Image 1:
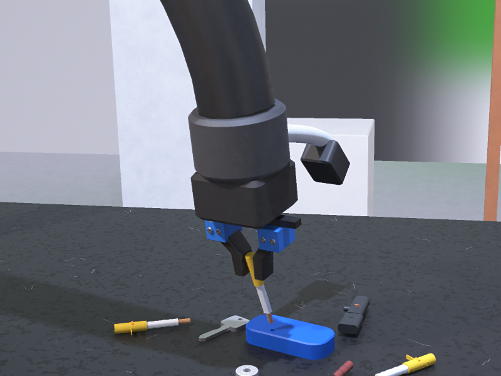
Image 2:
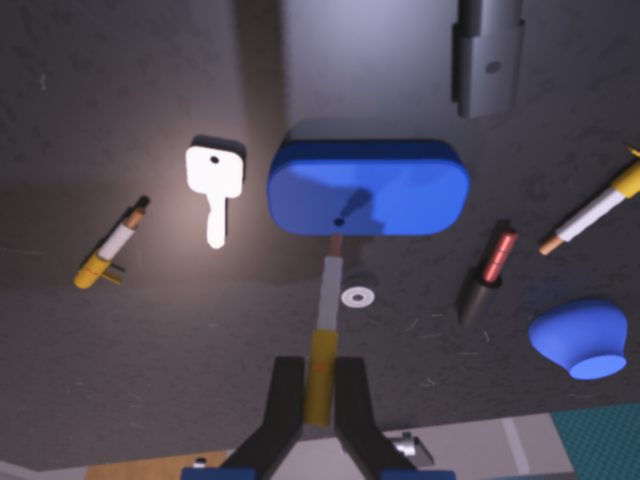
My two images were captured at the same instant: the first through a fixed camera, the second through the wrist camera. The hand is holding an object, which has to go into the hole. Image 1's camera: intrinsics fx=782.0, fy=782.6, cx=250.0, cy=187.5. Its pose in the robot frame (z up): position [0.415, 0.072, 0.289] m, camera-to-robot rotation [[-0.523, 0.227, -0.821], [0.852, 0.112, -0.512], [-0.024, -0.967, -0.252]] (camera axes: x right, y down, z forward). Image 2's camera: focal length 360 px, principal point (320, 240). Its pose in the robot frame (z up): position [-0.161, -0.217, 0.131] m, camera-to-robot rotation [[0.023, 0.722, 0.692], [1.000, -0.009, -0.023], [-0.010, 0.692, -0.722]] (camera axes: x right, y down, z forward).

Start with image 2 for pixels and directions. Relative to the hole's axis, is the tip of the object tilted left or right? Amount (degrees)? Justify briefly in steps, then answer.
Tip at (336, 235)
50 mm back along its center line: (320, 377)
If it were straight, that would be at (341, 362)
The difference has a component of 22.5 px left
At about 3.52 px/mm, that's 22.5 / 3.52 = 6.4 mm
Its back end leans asin(6.4 / 50) = 7° that way, so its tip points right
So: 7 deg right

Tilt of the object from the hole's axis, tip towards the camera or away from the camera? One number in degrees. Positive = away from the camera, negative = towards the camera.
-16

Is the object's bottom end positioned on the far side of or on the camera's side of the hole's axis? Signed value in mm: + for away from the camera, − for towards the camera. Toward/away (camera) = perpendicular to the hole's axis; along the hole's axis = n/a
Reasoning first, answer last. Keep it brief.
Image 2: tip at (336, 235), hole at (339, 222)
Image 1: tip at (271, 322), hole at (273, 330)
Let g be the gap along the axis, d the offset away from image 2's camera, and s the offset to the right in image 2
s ≈ -1.1 mm
In image 2 it looks 4.8 mm out along the axis: 0.66 g + 0.75 d = 4.8
In image 1 it looks 6.0 mm out along the axis: 0.91 g - 0.37 d - 0.2 s = 6.0
Solving: g = 6.6 mm, d = 0.6 mm
So: +0.6

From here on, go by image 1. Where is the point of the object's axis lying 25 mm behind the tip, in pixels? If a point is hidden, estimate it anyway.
(263, 295)

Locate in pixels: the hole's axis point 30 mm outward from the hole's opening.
(272, 294)

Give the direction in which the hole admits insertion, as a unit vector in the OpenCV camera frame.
[0.02, 0.97, 0.25]

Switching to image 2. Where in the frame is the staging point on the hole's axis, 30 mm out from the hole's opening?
(341, 283)

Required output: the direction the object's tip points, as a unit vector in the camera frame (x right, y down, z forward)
[0.12, -0.86, 0.50]

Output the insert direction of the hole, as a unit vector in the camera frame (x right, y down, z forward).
[0.01, -0.69, 0.72]

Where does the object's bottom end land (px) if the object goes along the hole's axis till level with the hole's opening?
(336, 223)

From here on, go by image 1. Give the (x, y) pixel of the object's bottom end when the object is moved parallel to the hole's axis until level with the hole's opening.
(271, 330)
